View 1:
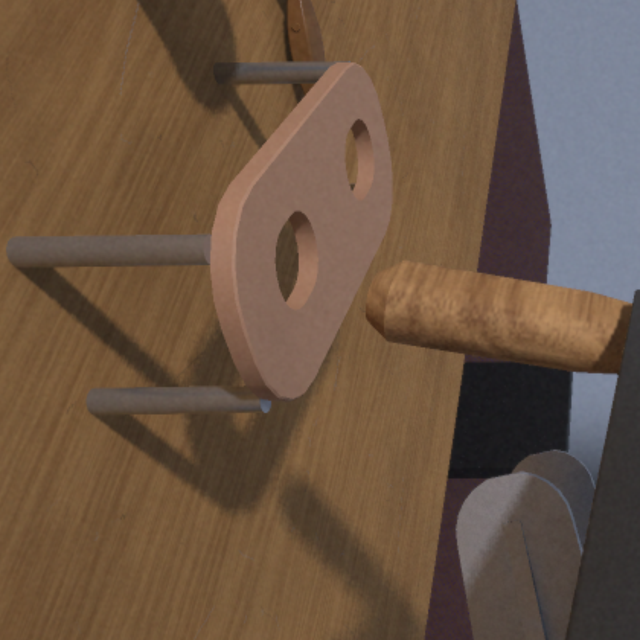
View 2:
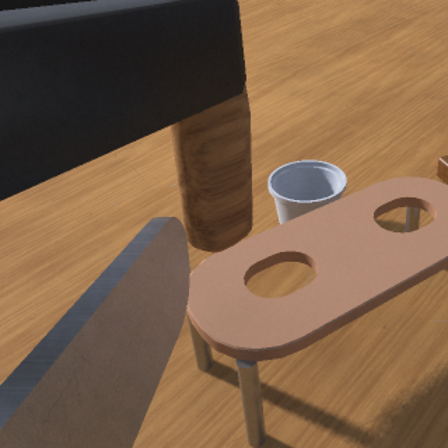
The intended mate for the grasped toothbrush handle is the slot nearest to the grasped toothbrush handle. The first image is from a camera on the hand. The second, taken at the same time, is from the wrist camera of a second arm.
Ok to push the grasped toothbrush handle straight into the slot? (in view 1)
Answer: No. Tilt the grasped toothbrush handle's back end 10.5° up in the image and 4.1° toward the camera, pivoting on its leading end. Shift the grasped toothbrush handle 6.8 mm up in the image and 13.9 mm away from the camera. Then push it straight in.
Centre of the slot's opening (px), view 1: (298, 260)
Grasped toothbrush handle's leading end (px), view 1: (373, 296)
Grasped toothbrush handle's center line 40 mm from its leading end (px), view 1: (599, 334)
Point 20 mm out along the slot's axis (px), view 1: (403, 258)
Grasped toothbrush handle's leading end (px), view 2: (220, 239)
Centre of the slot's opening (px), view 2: (281, 273)
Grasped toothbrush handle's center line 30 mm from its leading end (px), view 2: (213, 143)
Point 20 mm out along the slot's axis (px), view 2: (276, 213)
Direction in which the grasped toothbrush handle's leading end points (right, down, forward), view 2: [-0.07, 0.74, 0.67]
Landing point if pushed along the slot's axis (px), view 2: (228, 294)
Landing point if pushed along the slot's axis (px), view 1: (268, 298)
